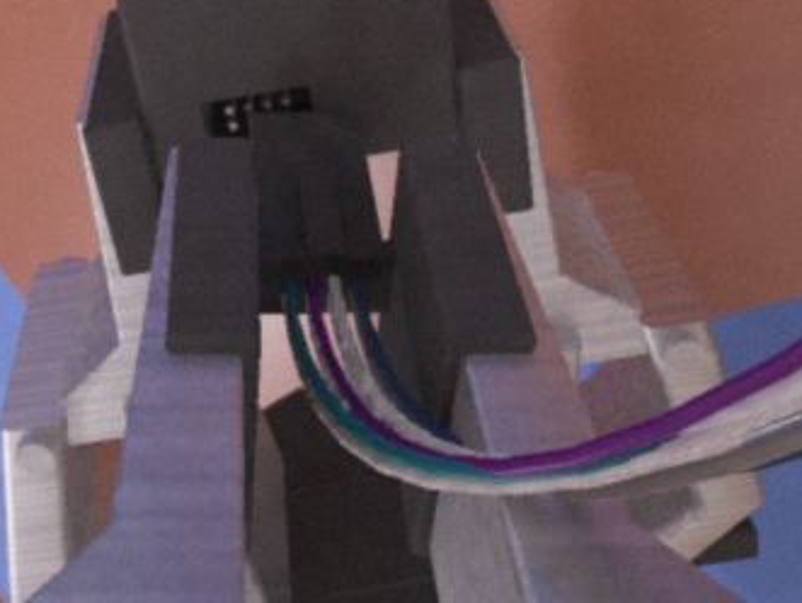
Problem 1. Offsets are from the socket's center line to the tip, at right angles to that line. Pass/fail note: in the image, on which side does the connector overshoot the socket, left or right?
Right
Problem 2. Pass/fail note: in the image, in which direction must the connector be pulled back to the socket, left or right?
Left
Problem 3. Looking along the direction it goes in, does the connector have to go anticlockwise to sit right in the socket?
Yes
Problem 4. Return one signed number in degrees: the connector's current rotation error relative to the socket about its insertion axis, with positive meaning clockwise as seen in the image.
11.8
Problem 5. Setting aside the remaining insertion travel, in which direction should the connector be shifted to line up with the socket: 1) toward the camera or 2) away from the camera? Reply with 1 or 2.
1
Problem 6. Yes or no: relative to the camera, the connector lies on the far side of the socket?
Yes
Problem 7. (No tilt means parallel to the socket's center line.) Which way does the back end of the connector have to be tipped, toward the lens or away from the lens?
Toward the lens
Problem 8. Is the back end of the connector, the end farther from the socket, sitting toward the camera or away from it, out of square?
Away from it
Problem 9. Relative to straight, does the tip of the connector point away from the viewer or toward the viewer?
toward
